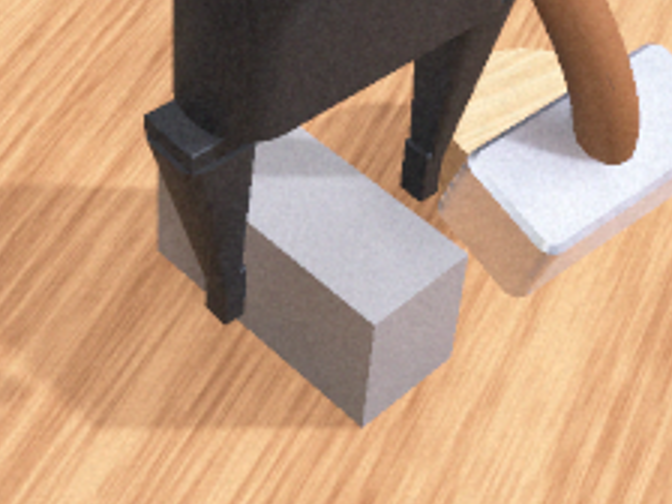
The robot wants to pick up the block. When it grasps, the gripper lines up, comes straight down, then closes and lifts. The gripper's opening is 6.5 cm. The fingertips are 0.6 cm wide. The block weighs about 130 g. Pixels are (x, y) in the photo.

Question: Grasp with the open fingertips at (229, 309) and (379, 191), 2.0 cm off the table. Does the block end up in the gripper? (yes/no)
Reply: yes
